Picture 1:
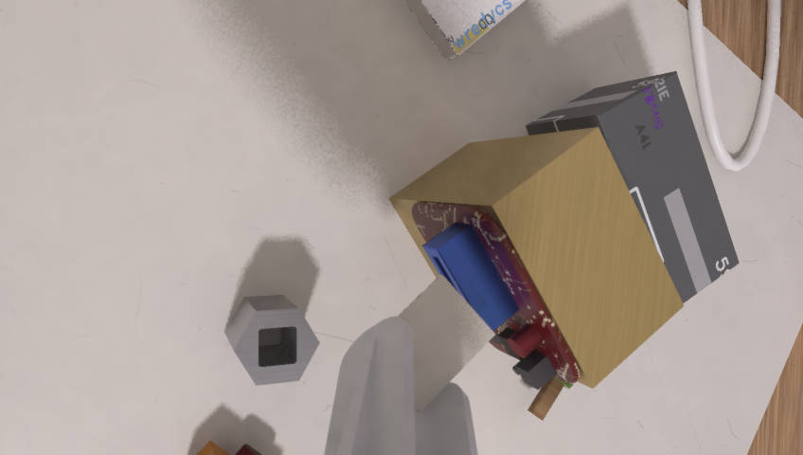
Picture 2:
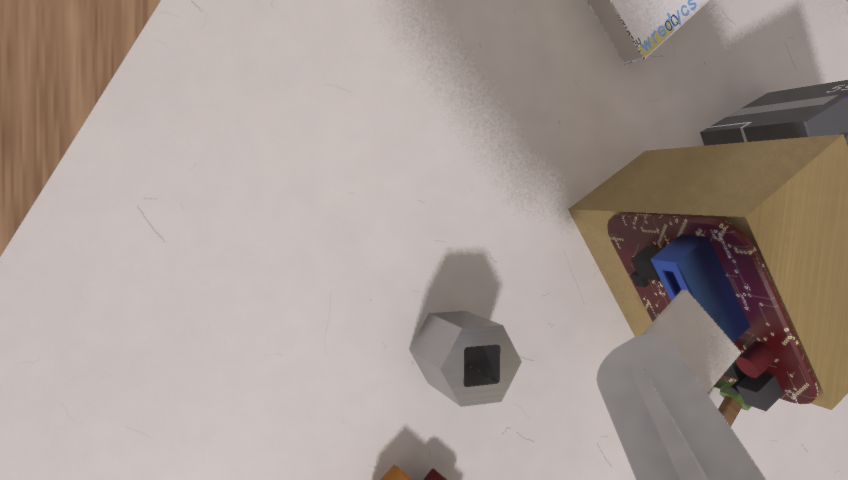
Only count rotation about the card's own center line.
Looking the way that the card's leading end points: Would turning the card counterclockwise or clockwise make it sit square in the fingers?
Clockwise
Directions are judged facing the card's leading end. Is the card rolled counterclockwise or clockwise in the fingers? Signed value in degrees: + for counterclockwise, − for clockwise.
-14
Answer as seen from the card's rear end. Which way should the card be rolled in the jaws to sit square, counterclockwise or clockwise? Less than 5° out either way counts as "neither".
Clockwise
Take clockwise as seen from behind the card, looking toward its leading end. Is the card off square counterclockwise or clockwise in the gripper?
Counterclockwise
